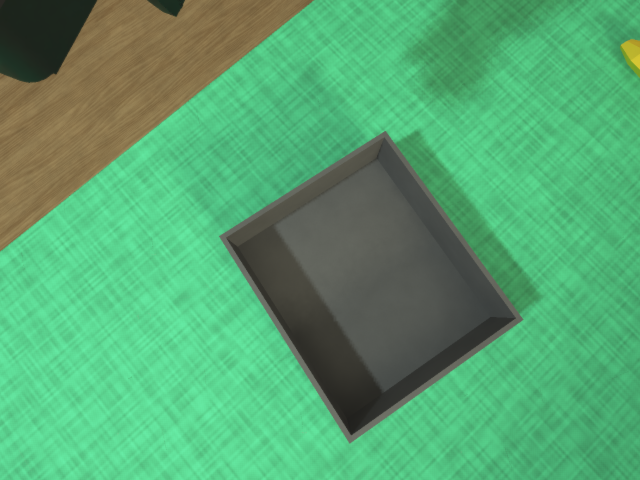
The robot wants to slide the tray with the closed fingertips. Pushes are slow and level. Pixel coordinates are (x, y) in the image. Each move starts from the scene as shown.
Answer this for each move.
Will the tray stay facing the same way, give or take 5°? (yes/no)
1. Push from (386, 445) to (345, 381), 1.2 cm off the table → no
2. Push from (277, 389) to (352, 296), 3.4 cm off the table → yes
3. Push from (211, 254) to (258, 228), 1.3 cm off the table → no
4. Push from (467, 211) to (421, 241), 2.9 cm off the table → yes
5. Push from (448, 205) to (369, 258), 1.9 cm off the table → no
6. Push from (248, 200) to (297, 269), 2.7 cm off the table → no
